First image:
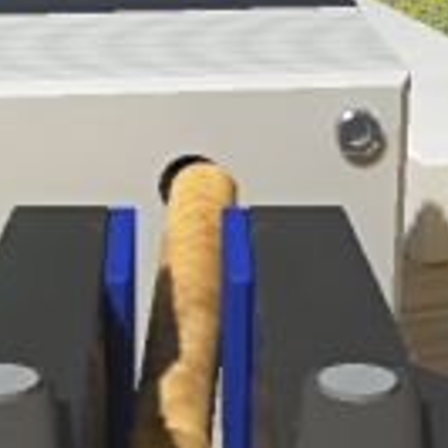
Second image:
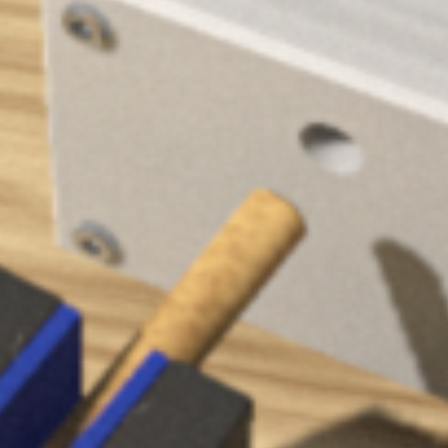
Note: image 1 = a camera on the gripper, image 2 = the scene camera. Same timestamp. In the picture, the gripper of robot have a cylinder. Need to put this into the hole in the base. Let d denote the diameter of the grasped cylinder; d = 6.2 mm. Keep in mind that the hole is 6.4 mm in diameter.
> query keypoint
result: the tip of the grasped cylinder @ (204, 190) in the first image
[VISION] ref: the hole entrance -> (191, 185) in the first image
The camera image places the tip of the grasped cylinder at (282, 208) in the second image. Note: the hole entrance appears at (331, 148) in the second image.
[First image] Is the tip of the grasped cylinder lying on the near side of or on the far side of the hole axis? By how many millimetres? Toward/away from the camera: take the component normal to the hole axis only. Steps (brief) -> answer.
The first image: leading end at (204, 190), hole at (191, 185)
The second image: leading end at (282, 208), hole at (331, 148)
Let g be the gap along the axis, d the offset away from the first image's camera, and s the offset to the right in the first image
s ≈ 1.1 mm
In the first image it looks 0.8 mm out along the axis: 0.34 g + 0.94 d - 0.01 s = 0.8
In the second image it looks 6.8 mm out along the axis: 0.82 g + 0.46 d - 0.35 s = 6.8
Solving: g = 10.4 mm, d = -2.9 mm
Final answer: Near side, 2.9 mm

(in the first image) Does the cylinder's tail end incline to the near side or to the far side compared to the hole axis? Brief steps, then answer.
Leading end at (204, 190)
30 mm back along its center line: (180, 369)
If it were straight, that would be at (252, 313)
The difference has a component of 32.8 px to the far side
At about 11.59 px/mm, that's 32.8 / 11.59 = 2.8 mm
Its tail end leans asin(2.8 / 30) = 5° that way, so its leading end points to the near side
Final answer: Far side

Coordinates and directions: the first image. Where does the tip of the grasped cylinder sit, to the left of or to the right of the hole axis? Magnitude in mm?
Right, 1.1 mm
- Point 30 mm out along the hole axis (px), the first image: (233, 299)
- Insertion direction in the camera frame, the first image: [-0.11, -0.36, 0.92]
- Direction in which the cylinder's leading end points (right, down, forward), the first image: [0.08, -0.51, 0.85]
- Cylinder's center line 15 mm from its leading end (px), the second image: (181, 333)
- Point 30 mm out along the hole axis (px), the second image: (183, 392)
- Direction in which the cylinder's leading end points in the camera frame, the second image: [0.59, -0.73, 0.35]
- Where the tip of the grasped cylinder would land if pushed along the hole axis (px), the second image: (332, 127)
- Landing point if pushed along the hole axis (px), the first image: (191, 156)
